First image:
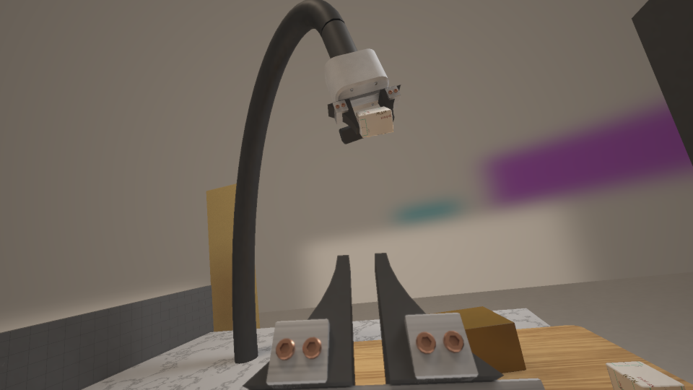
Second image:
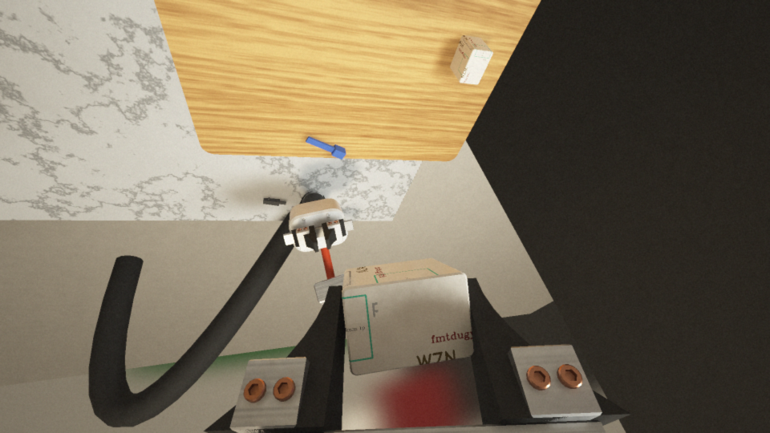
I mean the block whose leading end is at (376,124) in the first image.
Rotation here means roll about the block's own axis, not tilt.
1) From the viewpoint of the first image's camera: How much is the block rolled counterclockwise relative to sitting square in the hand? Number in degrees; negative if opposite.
-3

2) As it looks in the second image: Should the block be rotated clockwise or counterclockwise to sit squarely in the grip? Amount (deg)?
3° clockwise

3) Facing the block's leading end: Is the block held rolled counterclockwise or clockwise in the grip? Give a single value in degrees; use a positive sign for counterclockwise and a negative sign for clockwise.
-3

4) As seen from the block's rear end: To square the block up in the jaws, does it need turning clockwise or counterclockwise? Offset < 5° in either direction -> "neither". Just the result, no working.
neither
